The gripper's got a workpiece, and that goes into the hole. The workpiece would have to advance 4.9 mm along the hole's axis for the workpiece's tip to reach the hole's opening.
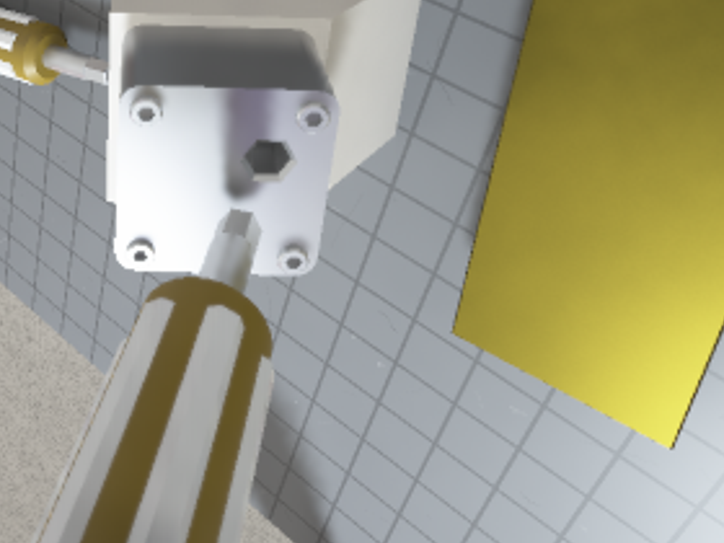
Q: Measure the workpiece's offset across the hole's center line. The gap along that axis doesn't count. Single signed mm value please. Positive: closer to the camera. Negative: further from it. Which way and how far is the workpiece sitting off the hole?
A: -11.2

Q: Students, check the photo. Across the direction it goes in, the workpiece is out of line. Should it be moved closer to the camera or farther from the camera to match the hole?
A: Closer

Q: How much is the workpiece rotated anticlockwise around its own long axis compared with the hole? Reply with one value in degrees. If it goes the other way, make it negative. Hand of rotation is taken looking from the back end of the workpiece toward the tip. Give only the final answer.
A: 0

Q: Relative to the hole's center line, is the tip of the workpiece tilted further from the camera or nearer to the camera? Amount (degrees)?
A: 8° further

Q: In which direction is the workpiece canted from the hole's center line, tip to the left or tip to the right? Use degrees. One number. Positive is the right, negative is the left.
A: +15

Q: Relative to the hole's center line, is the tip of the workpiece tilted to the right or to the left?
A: right
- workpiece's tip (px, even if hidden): (240, 225)
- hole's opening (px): (269, 161)
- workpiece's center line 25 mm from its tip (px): (216, 298)
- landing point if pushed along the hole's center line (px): (238, 210)
